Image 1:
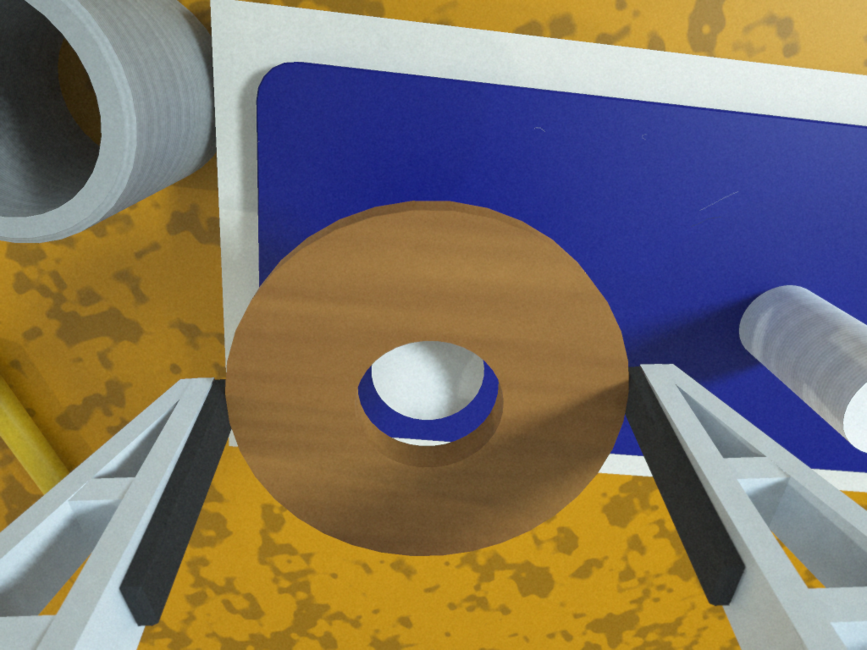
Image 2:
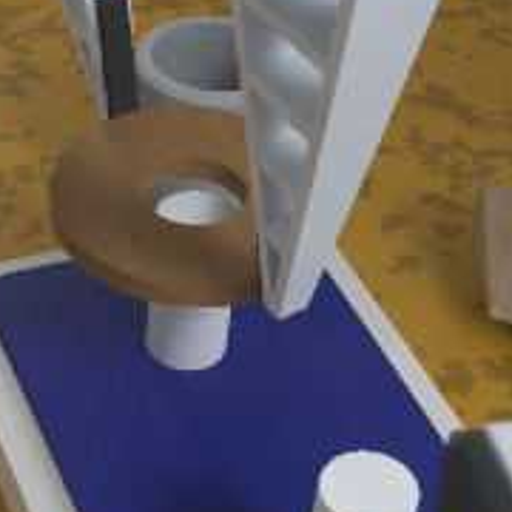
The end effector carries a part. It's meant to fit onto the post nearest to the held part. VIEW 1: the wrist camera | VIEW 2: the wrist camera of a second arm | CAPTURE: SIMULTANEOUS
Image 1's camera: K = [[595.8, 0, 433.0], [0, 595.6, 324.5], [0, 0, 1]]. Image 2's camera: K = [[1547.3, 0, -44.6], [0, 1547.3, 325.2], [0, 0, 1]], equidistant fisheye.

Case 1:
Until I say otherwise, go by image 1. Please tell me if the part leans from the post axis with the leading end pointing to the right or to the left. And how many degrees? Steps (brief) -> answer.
Leading end at (428, 388)
10 mm back along its center line: (430, 427)
If it were straight, that would be at (429, 426)
The difference has a component of 0.9 px to the right
At about 7.62 px/mm, that's 0.9 / 7.62 = 0.1 mm
Its back end leans asin(0.1 / 10) = 1° that way, so its leading end points to the left
Answer: left, 1 degree
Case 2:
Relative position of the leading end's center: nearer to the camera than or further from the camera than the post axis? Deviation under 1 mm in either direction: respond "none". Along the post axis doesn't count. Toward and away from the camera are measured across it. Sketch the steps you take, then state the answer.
Image 1: leading end at (428, 388), post at (427, 372)
Image 2: leading end at (192, 211), post at (198, 217)
Let g be the gap along the axis, d the offset away from image 1's camera, and s the offset to the right in image 1
s ≈ 0.0 mm
In image 1 it looks 2.3 mm out along the axis: 0.48 g + 0.88 d = 2.3
In image 2 it looks 1.0 mm out along the axis: 0.78 g - 0.34 d - 0.52 s = 1.0
Solving: g = 2.0 mm, d = 1.5 mm
Answer: further
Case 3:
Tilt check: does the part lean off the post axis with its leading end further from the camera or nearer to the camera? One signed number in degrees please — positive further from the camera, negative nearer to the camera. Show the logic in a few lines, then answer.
Leading end at (428, 388)
10 mm back along its center line: (430, 427)
If it were straight, that would be at (429, 426)
The difference has a component of 0.7 px further from the camera
At about 6.4 px/mm, that's 0.7 / 6.4 = 0.1 mm
Its back end leans asin(0.1 / 10) = 1° that way, so its leading end points nearer to the camera
Answer: -1
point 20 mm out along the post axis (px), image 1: (430, 454)
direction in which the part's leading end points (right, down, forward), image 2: [0.03, 0.72, 0.69]
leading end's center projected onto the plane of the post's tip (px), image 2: (191, 219)
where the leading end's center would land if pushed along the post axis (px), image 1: (428, 381)
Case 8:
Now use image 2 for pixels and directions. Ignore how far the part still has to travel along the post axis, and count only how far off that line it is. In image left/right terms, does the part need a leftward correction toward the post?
No
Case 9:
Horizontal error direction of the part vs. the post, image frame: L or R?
L
